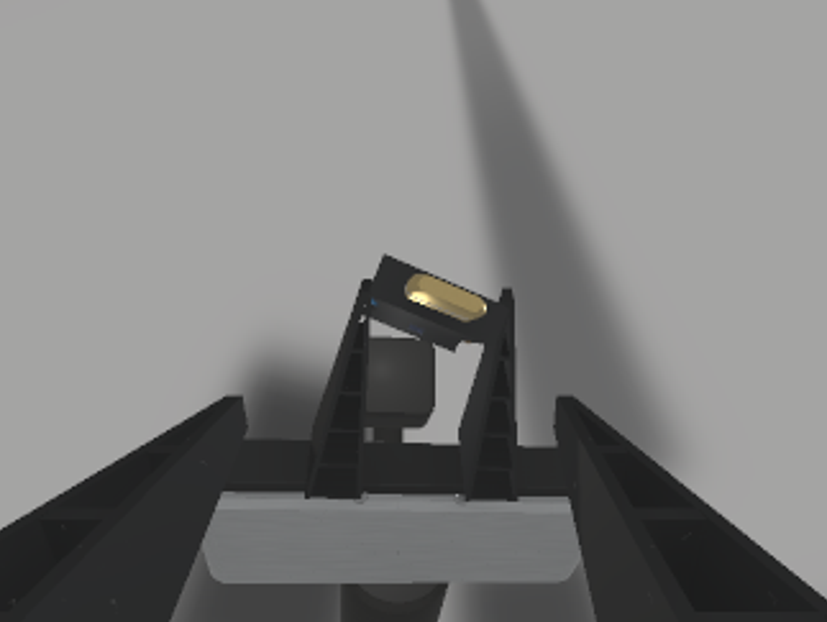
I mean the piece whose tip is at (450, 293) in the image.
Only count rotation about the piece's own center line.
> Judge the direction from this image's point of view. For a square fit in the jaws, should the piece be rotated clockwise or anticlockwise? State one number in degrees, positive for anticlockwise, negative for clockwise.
19

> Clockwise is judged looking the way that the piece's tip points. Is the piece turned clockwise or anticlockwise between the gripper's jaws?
Anticlockwise
